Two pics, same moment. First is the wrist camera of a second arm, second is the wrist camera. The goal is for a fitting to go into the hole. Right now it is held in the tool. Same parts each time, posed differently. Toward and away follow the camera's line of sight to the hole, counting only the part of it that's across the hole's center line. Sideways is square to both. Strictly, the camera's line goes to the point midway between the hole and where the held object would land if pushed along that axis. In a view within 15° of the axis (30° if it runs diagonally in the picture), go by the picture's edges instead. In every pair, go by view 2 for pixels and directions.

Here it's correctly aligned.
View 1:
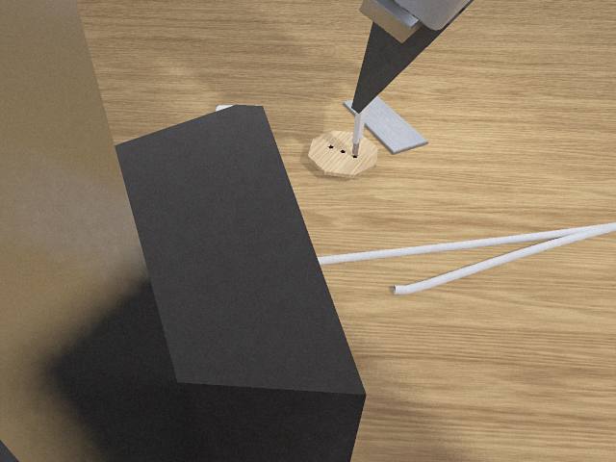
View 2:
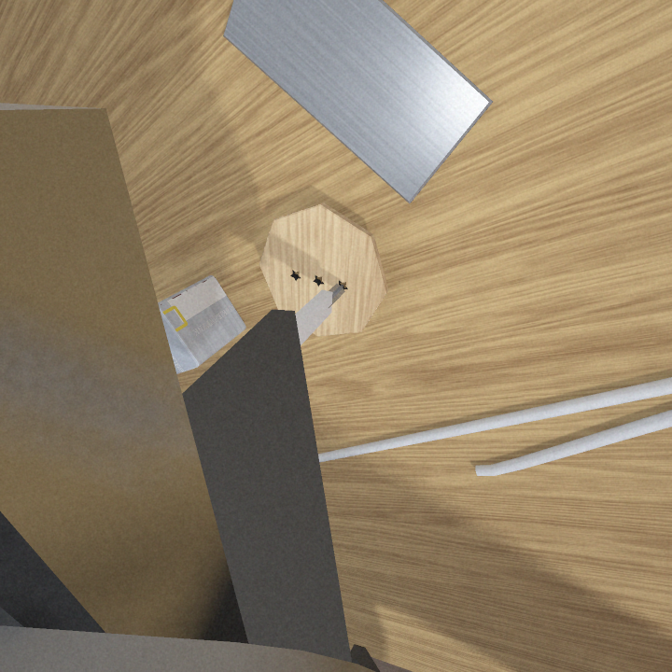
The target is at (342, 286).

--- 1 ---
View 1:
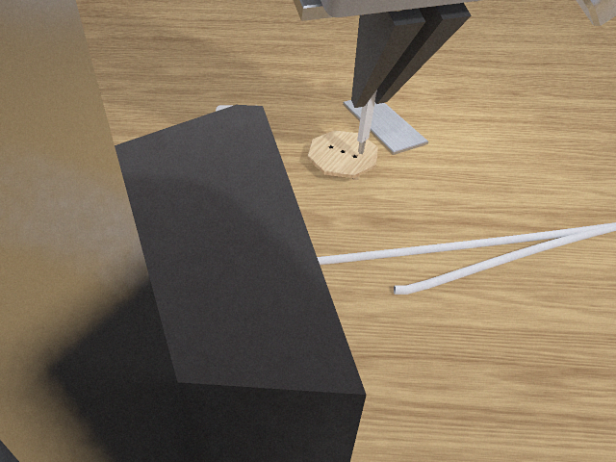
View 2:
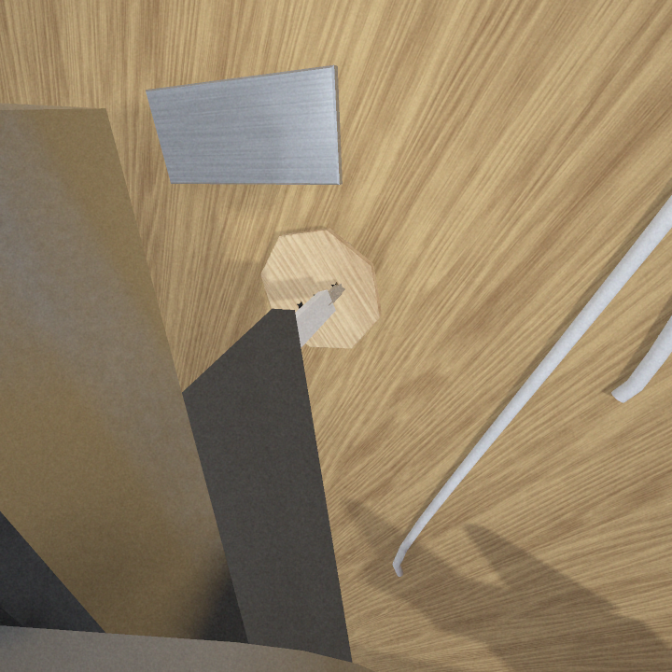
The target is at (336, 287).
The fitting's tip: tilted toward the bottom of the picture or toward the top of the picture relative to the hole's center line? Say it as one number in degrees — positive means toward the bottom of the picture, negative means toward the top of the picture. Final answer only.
0
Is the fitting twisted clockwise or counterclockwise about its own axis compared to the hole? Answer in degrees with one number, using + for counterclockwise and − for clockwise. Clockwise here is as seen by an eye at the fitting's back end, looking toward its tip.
-12
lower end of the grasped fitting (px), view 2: (339, 288)
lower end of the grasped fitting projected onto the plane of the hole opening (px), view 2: (345, 283)

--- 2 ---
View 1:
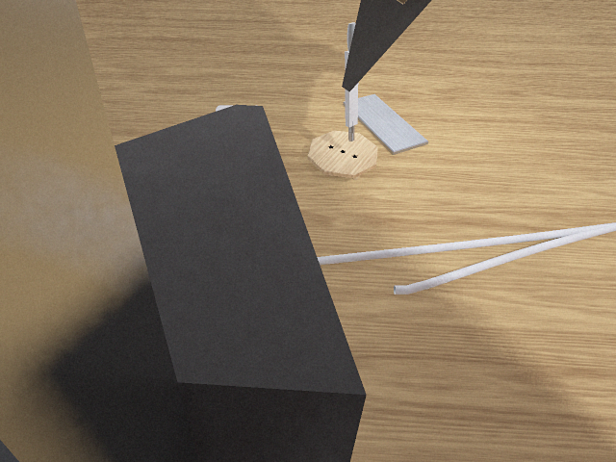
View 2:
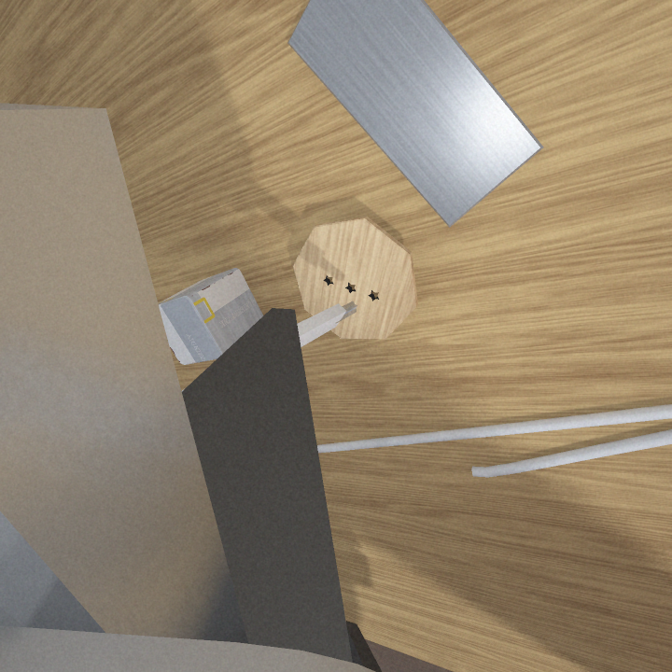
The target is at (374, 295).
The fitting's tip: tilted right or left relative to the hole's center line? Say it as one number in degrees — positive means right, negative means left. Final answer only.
12
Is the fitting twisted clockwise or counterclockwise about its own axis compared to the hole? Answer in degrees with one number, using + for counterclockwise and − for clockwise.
-19
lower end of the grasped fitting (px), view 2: (353, 306)
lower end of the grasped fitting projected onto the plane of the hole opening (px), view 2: (364, 293)
